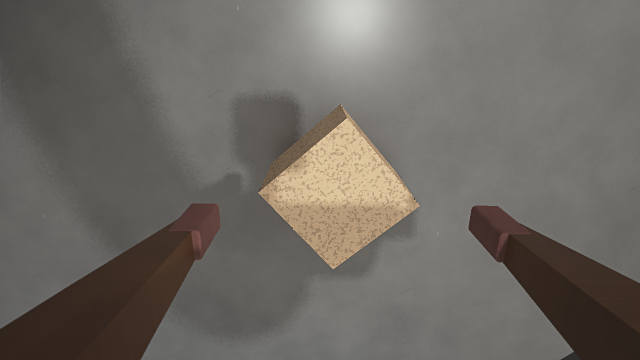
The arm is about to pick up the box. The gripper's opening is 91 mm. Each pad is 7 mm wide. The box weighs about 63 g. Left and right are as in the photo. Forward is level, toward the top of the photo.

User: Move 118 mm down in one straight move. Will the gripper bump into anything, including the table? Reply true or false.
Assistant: false

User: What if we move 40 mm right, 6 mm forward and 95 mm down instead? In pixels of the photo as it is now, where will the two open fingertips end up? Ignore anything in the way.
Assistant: [325, 142] and [471, 144]

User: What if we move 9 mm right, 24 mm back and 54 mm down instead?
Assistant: [268, 214] and [438, 215]

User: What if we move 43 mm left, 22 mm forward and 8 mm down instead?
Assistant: [100, 151] and [350, 154]

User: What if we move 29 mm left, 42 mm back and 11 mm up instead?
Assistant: [142, 331] and [387, 333]

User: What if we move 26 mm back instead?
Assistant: [226, 276] and [460, 278]

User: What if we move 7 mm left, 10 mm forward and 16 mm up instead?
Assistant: [180, 210] and [472, 212]

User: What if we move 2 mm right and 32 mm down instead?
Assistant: [244, 186] and [446, 188]

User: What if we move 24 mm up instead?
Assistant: [198, 250] and [502, 252]
